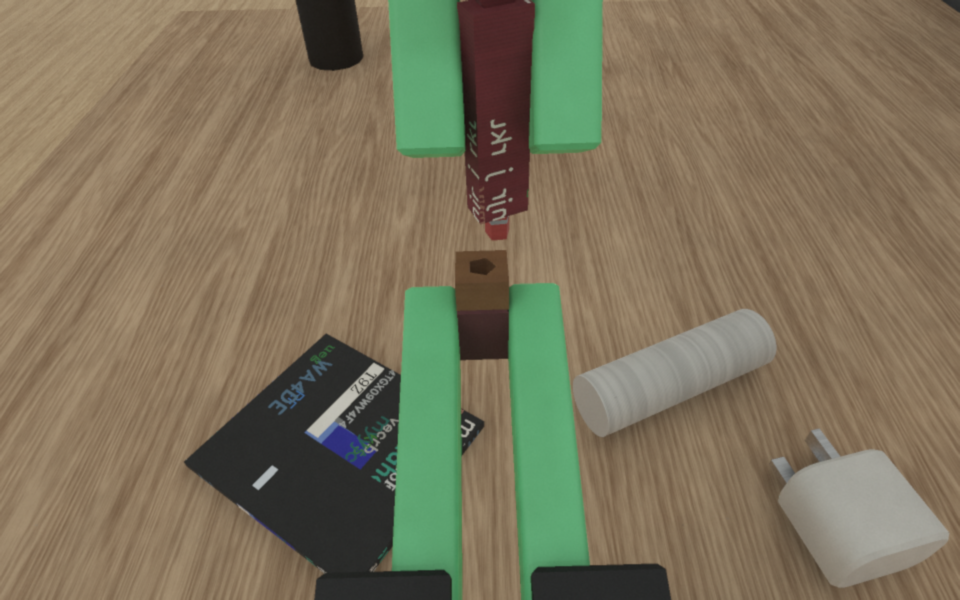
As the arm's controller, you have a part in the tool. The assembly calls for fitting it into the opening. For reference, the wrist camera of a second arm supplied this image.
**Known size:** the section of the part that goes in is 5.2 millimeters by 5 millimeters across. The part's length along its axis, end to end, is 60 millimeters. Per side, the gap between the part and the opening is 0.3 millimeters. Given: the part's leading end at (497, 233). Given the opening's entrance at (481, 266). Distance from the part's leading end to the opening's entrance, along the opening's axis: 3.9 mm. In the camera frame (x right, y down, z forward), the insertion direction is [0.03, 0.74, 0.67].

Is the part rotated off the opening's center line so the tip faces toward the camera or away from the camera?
away

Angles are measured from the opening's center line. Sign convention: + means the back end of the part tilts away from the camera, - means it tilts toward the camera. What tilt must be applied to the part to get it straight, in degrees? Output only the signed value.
+3

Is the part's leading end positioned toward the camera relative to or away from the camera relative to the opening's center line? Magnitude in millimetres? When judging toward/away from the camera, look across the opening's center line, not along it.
away, 6 mm

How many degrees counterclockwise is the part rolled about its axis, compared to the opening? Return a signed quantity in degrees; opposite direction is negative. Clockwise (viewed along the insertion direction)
+23
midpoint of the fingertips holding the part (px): (497, 153)
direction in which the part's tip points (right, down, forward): [0.03, 0.71, 0.70]
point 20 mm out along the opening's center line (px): (478, 182)
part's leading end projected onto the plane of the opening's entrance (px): (497, 248)
